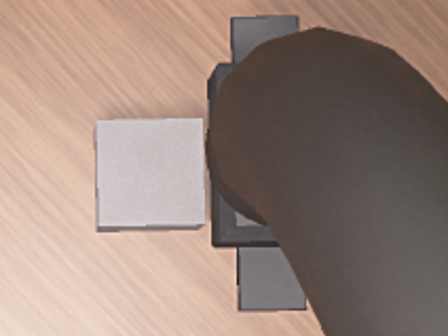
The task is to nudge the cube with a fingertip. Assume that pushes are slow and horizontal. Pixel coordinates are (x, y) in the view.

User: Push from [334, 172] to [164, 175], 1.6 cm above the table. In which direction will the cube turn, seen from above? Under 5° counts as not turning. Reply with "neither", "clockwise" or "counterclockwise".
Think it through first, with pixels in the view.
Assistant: In the view, it goes mostly left.
The center of mass is at [148, 176].
The push's line passes through the center of mass.
Pushing left, through the center of mass, slides it with almost no turn.
Answer: neither
